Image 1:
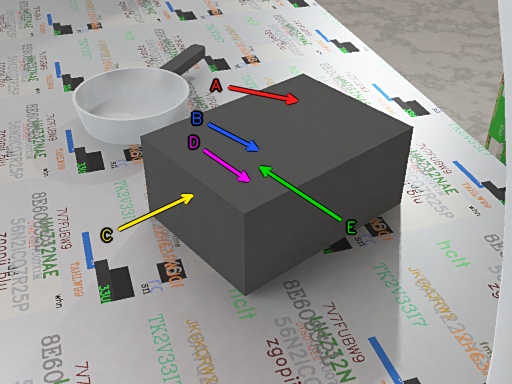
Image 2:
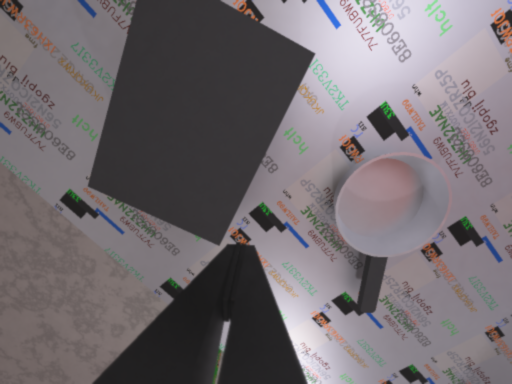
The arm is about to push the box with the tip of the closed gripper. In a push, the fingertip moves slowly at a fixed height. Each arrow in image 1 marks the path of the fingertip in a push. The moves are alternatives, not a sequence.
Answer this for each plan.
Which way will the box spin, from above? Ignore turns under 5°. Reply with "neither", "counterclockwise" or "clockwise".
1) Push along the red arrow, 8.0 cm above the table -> clockwise
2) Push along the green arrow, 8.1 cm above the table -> clockwise
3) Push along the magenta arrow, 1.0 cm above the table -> neither
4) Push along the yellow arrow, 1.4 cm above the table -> clockwise
